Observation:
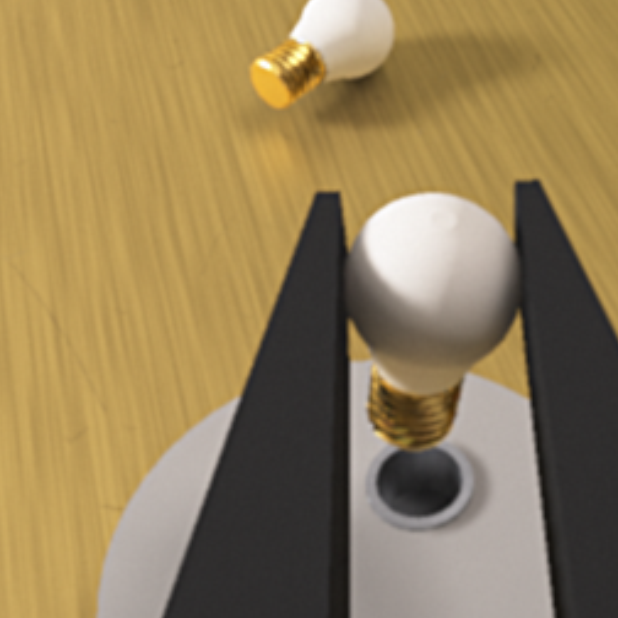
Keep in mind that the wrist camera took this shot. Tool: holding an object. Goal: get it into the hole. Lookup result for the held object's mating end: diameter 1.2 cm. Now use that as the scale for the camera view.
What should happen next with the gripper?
Tilt the object's back end 9 degrees to the left, pivoting on its lower end. Move the object 4.9 mm further from the camera. Then slide it straight in.

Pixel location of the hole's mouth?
(419, 480)

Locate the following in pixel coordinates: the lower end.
(410, 415)

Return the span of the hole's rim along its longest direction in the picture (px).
87

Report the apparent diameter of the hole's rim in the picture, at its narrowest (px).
73

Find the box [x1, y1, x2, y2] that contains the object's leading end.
[367, 381, 454, 451]

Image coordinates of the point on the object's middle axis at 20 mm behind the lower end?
(427, 314)

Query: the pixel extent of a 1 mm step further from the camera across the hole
5.7

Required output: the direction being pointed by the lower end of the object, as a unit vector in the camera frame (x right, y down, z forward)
[-0.11, 0.71, 0.70]

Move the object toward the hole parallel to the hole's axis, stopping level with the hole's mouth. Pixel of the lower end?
(418, 508)

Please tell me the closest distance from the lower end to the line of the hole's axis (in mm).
4.9
